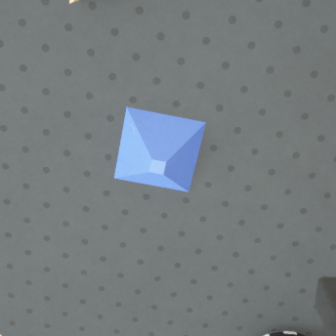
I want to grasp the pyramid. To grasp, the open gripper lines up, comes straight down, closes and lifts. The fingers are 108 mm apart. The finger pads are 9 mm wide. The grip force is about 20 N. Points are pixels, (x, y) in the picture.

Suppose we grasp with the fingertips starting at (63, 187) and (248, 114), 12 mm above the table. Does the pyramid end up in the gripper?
No
